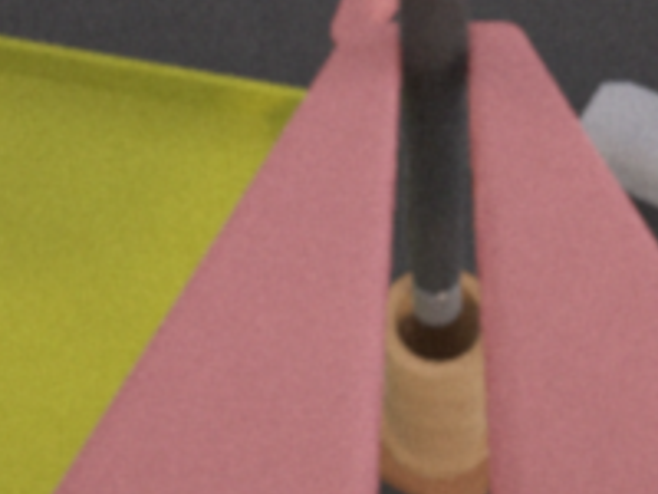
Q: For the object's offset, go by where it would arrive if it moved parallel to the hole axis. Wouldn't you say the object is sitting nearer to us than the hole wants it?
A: No
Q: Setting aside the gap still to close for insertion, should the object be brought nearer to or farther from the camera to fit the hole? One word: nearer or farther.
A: nearer
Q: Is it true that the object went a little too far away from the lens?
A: Yes
